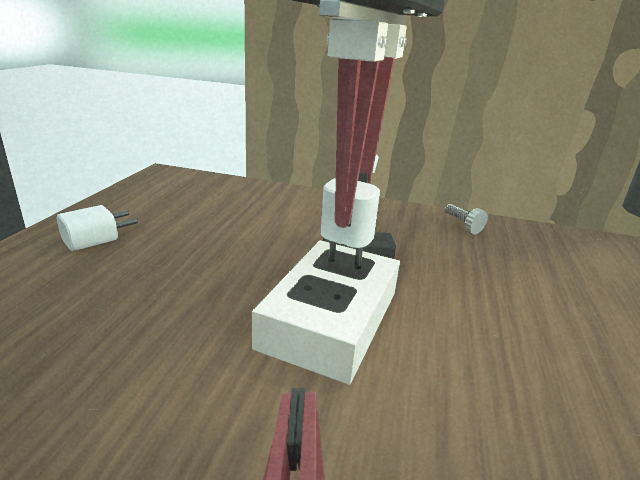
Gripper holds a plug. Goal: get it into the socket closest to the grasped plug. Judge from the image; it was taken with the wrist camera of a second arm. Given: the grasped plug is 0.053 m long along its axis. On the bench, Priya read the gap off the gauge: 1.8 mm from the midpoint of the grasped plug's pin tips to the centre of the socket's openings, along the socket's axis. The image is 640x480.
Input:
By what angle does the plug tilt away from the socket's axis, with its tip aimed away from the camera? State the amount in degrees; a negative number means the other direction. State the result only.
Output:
2
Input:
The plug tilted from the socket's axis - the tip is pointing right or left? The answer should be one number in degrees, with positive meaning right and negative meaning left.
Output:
1
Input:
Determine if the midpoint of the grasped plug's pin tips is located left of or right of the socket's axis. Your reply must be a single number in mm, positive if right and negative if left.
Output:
0
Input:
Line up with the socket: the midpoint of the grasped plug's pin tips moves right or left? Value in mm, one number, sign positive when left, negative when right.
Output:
0
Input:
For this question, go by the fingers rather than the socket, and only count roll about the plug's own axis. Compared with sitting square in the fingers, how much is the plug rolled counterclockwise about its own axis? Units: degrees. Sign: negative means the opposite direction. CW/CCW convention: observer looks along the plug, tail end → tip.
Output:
-6
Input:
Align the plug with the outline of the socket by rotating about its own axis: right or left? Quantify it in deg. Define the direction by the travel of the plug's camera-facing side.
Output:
right, 5°
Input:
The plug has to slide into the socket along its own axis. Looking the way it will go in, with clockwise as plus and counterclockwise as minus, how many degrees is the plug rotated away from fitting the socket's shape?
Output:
+5°
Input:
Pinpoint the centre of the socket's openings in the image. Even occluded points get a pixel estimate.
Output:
(344, 263)
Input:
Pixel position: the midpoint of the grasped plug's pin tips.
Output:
(344, 260)
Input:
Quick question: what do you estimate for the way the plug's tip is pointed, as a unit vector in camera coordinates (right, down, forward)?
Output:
[-0.05, 0.87, 0.49]
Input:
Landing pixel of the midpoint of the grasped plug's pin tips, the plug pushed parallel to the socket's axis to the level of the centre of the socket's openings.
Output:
(344, 263)
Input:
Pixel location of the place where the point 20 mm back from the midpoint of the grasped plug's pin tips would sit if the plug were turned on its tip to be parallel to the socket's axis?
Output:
(347, 234)
